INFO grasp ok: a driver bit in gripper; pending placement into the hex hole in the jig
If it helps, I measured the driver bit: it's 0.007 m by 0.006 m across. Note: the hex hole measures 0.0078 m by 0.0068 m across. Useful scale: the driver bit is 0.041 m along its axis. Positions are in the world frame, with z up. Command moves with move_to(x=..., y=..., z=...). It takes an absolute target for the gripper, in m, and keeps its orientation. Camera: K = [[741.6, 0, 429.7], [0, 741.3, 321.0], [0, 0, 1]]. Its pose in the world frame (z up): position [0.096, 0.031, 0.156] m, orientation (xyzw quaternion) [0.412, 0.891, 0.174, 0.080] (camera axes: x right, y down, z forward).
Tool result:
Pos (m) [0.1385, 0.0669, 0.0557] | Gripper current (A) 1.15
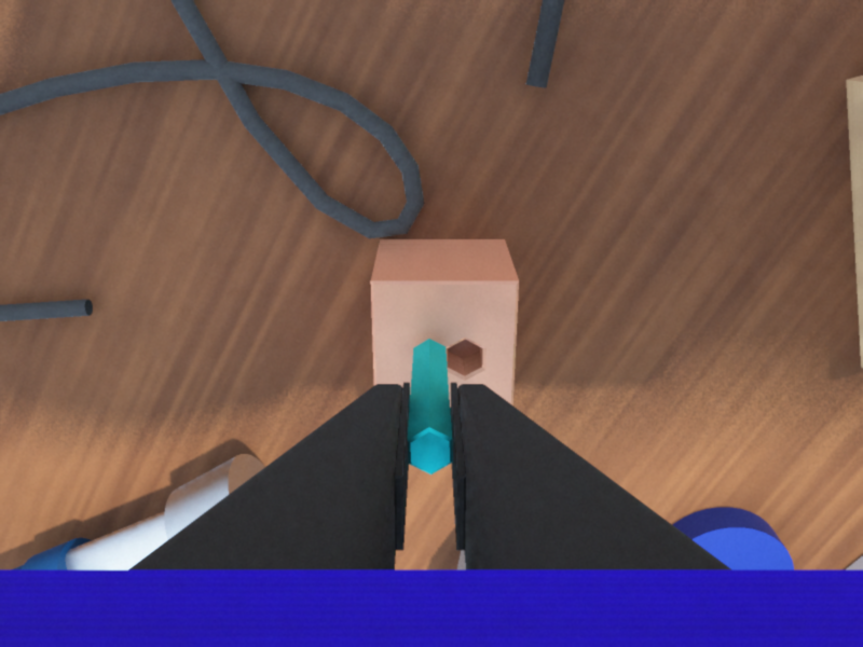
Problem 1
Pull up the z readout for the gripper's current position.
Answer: 0.0557
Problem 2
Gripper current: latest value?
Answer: 1.15 A
